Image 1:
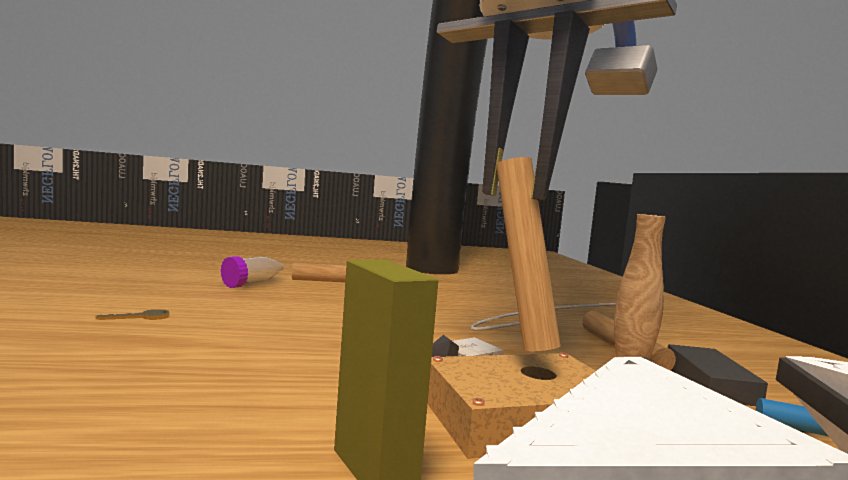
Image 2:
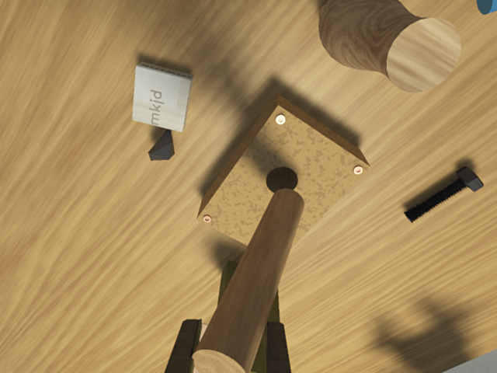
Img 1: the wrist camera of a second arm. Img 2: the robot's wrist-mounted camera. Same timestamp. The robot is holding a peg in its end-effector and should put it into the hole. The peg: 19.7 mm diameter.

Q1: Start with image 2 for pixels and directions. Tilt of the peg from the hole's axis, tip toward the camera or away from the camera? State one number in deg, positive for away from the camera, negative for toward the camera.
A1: 3
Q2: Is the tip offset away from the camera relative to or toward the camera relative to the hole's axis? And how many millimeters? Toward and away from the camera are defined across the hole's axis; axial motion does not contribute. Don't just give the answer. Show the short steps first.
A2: Image 2: tip at [287, 203], hole at [281, 180]
Image 1: tip at [542, 347], hole at [538, 373]
Let g be the gap along the axis, d the offset away from image 2's camera, and s the offset to the right in image 2
s ≈ 2.0 mm
In image 2 it looks 13.3 mm out along the axis: 0.51 g + 0.86 d - 0.01 s = 13.3
In image 1 it looks 13.6 mm out along the axis: 0.94 g - 0.32 d - 0.09 s = 13.6
Solving: g = 16.6 mm, d = 5.7 mm
Final answer: Away, 5.7 mm
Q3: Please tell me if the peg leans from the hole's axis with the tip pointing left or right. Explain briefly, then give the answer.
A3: Tip at [287, 203]
50 mm back along its center line: [264, 260]
If it were straight, that would be at [295, 265]
The difference has a component of 30.6 px left
At about 2.18 px/mm, that's 30.6 / 2.18 = 14.0 mm
Its back end leans asin(14.0 / 50) = 16° that way, so its tip points right
Final answer: Right
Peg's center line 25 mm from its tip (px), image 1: [535, 301]
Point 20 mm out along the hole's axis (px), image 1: [542, 338]
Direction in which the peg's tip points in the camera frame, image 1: [0.14, 0.99, -0.08]
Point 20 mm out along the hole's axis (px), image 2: [283, 198]
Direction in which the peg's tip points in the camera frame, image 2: [0.32, -0.49, 0.81]
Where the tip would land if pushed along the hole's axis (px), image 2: [285, 188]
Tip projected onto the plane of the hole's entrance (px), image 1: [538, 376]
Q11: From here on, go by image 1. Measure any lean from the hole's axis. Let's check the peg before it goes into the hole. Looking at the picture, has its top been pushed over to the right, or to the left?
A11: Left
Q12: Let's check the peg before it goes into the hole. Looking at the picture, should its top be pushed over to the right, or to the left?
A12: Right
